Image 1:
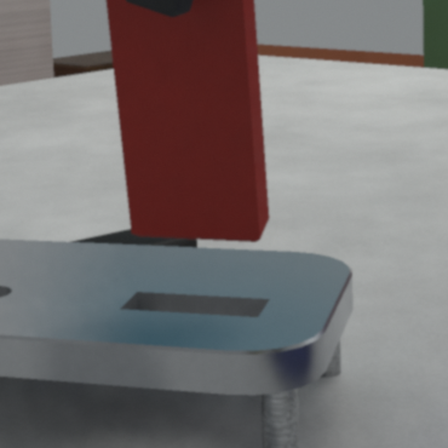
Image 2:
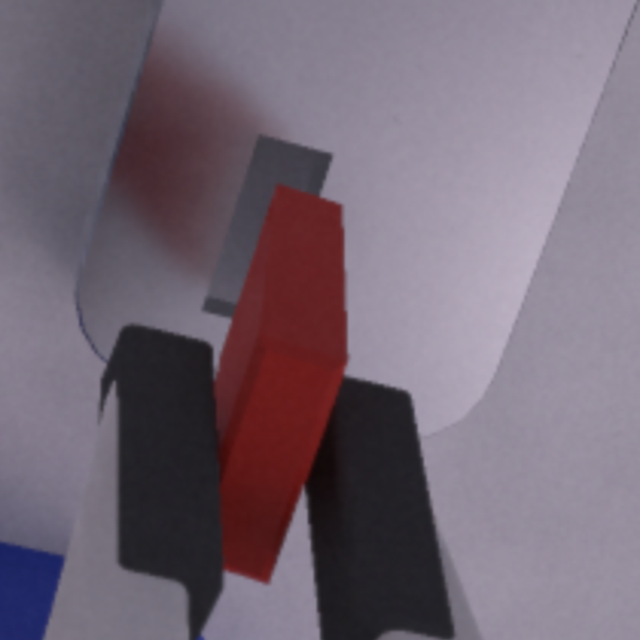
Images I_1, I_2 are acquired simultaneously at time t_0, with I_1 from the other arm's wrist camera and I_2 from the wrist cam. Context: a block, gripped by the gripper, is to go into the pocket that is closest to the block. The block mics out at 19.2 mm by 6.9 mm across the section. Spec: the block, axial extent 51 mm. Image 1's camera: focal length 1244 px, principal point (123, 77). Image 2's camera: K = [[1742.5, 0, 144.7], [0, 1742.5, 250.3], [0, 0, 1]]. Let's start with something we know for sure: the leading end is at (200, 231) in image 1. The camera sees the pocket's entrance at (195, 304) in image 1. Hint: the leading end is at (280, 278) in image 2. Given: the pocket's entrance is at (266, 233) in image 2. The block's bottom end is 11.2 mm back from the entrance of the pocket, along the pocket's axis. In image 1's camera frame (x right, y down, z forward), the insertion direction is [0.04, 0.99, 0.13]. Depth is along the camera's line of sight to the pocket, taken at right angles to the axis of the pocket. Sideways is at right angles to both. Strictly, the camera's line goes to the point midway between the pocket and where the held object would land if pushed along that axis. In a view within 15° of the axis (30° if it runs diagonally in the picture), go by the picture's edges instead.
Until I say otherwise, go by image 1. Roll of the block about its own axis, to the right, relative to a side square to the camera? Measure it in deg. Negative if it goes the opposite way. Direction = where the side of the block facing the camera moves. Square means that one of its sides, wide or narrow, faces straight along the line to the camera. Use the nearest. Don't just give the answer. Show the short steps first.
Across its leading end, its midline runs from (144, 228) to (259, 233)
Square to the camera, that would run from (141, 236) to (260, 226)
So it's rolled about 16° to the left
Answer: -16

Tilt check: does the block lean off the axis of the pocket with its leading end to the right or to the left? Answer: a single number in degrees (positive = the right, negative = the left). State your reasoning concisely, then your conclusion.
Leading end at (200, 231)
30 mm back along its center line: (183, 37)
If it were straight, that would be at (193, 28)
The difference has a component of 10.0 px to the left
At about 7.06 px/mm, that's 10.0 / 7.06 = 1.4 mm
Its tail end leans asin(1.4 / 30) = 3° that way, so its leading end points to the right
Answer: 3

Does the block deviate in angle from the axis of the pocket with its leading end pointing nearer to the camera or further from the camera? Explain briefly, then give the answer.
If it were straight, the block would be seen about 75° from end-on
It's seen about 64° from end-on
Its tail end leans 75 - 64 = 11° nearer to the camera, so its leading end points further from the camera
Answer: Further

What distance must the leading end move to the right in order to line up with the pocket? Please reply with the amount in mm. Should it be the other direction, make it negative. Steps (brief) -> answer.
Leading end at (200, 231), pocket at (195, 304)
Gap along the axis ≈ 11.2 mm
Pushed straight in, it lands at (203, 304)
Its miss has a component of 8.4 px to the right
Scale that way ≈ 6.74 px/mm
Offset = 8.4 / 6.74 = 1.2 mm
Answer: -1.2

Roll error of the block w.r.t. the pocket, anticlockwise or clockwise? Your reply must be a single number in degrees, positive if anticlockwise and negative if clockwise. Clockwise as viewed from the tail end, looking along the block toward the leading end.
0
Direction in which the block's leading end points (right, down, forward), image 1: [0.10, 0.94, 0.32]
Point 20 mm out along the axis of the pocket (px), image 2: (301, 295)
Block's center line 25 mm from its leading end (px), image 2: (273, 356)
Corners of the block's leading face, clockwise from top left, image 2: (282, 191), (331, 207), (278, 361), (231, 346)
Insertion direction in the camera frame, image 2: [-0.10, -0.31, 0.94]
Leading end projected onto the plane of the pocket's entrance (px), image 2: (262, 244)
